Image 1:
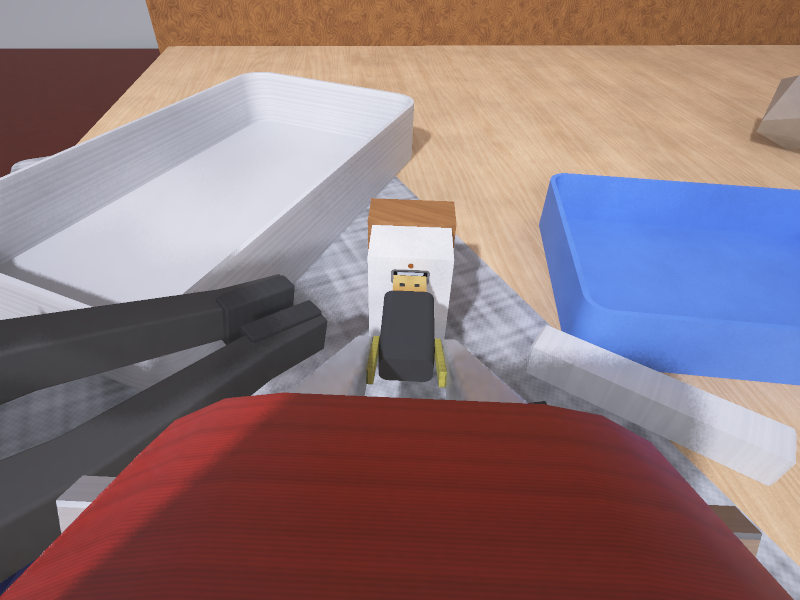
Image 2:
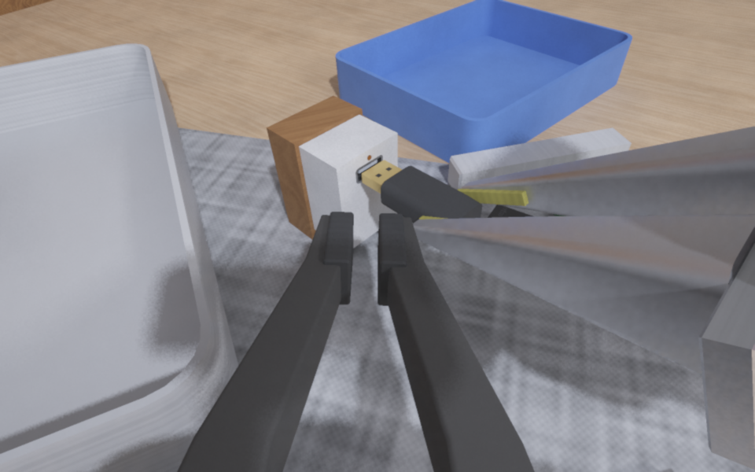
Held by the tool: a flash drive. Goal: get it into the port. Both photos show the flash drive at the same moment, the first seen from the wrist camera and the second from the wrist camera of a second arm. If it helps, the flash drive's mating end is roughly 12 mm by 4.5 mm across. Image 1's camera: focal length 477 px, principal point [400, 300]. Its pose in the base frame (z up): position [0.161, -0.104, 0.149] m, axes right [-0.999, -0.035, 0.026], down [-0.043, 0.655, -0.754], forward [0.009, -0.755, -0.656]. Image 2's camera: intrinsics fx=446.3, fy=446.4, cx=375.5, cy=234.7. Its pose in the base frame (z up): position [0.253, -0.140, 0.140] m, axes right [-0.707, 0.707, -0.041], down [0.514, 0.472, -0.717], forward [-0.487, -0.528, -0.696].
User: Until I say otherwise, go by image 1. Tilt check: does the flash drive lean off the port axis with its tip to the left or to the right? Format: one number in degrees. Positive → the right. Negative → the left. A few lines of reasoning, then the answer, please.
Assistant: Tip at [409, 280]
30 mm back along its center line: [407, 338]
If it were straight, that would be at [407, 338]
The difference has a component of 0.7 px to the left
At about 3.12 px/mm, that's 0.7 / 3.12 = 0.2 mm
Its tail end leans asin(0.2 / 30) = 0° that way
So: 0

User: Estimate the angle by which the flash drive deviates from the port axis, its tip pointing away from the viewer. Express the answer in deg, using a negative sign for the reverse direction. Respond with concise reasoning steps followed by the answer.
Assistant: Tip at [409, 280]
30 mm back along its center line: [407, 338]
If it were straight, that would be at [407, 338]
The difference has a component of 0.0 px toward the viewer
At about 2.19 px/mm, that's 0.0 / 2.19 = 0.0 mm
Its tail end leans asin(0.0 / 30) = 0° that way
So: 0

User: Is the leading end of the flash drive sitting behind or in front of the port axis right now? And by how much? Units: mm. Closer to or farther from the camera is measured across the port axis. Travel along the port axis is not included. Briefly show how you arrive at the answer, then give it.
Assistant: Image 1: tip at [409, 280], port at [410, 277]
Image 2: tip at [373, 171], port at [369, 169]
Let g be the gap along the axis, d the offset away from image 1's camera, and s the offset to the right in image 1
s ≈ -0.1 mm
In image 1 it looks 1.1 mm out along the axis: 0.62 g + 0.79 d = 1.1
In image 2 it looks 0.0 mm across the axis (down is positive): 0.67 d - 0.74 s = 0.0
Solving: g = 1.9 mm, d = -0.1 mm
So: in front, 0.1 mm

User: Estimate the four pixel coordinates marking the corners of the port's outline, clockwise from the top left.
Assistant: [393, 271], [427, 272], [426, 283], [393, 281]

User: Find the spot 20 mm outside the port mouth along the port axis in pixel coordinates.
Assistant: [409, 313]

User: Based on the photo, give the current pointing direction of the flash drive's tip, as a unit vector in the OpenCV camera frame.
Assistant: [0.04, -0.65, 0.75]

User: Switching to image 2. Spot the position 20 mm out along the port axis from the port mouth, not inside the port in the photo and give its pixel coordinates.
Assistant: [409, 191]

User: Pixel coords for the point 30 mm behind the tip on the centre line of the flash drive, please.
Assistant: [434, 206]

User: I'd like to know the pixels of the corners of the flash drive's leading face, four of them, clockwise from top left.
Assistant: [361, 173], [384, 159], [384, 168], [361, 183]

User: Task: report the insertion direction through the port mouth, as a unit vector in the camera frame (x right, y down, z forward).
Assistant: [-0.71, -0.47, 0.53]

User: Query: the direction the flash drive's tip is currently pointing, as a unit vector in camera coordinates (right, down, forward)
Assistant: [-0.70, -0.48, 0.53]

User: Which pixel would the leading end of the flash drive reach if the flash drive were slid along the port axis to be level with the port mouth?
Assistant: [369, 168]

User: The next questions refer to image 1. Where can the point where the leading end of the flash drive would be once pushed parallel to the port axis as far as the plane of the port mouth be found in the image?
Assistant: [409, 276]
